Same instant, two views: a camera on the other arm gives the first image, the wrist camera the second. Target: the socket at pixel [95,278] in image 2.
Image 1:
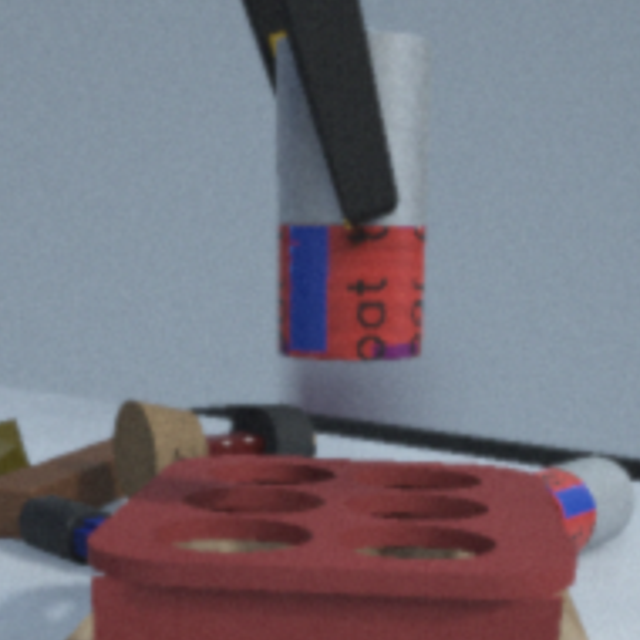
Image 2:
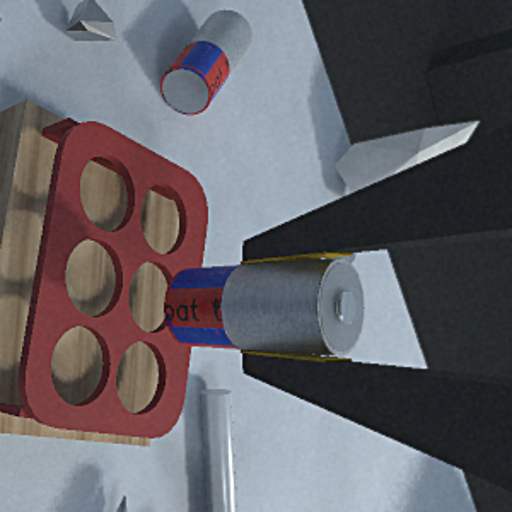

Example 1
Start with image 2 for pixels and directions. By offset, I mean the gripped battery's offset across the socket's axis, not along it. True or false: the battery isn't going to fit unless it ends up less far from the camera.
True
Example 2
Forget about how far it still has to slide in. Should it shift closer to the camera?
Yes
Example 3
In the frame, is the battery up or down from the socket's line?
It's down from the line in the frame.
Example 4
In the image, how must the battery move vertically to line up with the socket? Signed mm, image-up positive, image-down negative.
+11 mm
